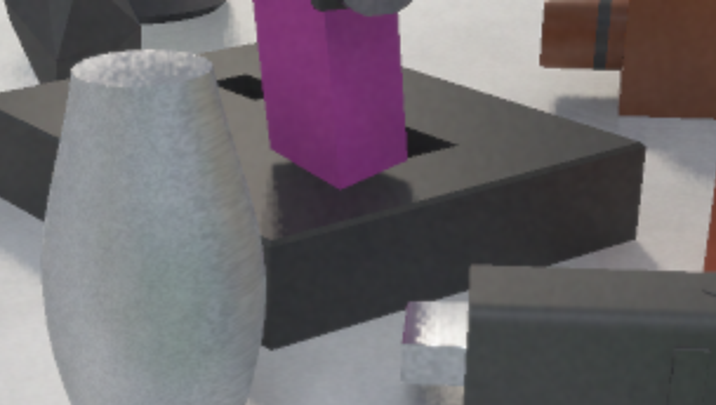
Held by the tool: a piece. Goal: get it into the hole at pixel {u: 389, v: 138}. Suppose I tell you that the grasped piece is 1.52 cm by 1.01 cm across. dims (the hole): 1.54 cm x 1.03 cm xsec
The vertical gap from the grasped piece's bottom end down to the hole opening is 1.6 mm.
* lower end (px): (337, 154)
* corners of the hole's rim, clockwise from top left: (322, 132), (383, 118), (459, 145), (396, 160)
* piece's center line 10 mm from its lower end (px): (330, 78)
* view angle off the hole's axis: 73°
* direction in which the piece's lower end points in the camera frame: [0.12, 0.75, 0.65]
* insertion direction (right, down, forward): [0.02, 0.85, 0.52]
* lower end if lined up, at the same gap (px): (390, 126)
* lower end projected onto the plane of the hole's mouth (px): (337, 167)
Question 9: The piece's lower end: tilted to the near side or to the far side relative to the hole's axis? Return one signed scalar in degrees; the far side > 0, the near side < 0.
9
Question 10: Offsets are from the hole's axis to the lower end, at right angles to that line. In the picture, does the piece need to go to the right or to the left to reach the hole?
It needs to go to the right.
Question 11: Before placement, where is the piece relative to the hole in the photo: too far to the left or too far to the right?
It's too far to the left.
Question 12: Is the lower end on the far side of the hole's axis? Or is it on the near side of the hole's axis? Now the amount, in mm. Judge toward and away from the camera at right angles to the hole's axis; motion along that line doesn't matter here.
near side, 11.8 mm
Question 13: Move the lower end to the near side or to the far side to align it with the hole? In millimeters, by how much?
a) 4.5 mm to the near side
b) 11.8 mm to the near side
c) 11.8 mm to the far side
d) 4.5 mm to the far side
c
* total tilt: 11°
